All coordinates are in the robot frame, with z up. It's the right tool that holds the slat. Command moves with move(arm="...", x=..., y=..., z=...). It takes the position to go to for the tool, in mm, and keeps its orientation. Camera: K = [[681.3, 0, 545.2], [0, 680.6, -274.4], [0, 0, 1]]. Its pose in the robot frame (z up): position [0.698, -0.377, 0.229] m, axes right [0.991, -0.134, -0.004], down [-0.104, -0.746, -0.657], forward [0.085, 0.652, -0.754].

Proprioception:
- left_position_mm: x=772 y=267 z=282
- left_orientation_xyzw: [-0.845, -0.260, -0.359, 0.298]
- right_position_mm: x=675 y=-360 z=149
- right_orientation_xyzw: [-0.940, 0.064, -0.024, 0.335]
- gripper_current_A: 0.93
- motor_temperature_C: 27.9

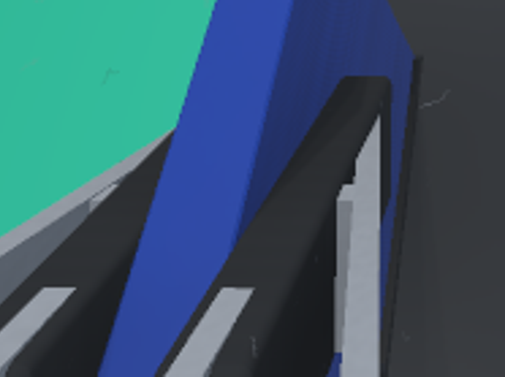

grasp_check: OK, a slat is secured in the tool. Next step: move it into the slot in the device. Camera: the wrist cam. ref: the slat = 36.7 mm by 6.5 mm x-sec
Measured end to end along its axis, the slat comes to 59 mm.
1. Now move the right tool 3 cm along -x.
move(arm="right", x=645, y=-360, z=149)
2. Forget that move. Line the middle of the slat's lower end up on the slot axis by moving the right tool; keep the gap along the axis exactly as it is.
move(arm="right", x=675, y=-360, z=149)
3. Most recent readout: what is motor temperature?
27.9 C
